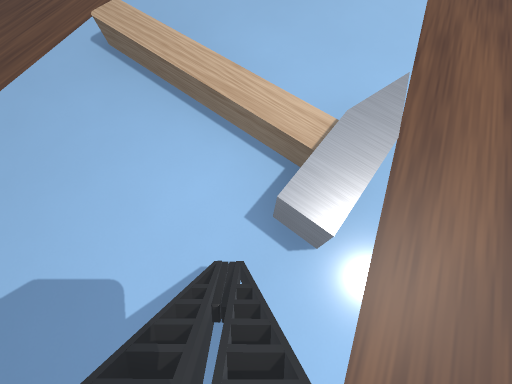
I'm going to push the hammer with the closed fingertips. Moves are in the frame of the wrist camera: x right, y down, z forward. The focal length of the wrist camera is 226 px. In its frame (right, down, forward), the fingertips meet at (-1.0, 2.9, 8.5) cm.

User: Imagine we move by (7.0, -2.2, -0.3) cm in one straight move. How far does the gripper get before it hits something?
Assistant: About 3.1 cm

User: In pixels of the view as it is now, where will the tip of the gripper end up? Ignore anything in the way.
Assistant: (420, 211)

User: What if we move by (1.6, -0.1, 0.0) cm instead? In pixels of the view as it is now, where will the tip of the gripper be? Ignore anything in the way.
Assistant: (273, 265)

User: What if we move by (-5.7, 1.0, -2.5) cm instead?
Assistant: (2, 336)

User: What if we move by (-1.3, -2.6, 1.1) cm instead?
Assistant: (201, 199)

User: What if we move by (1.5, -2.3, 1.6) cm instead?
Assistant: (267, 205)
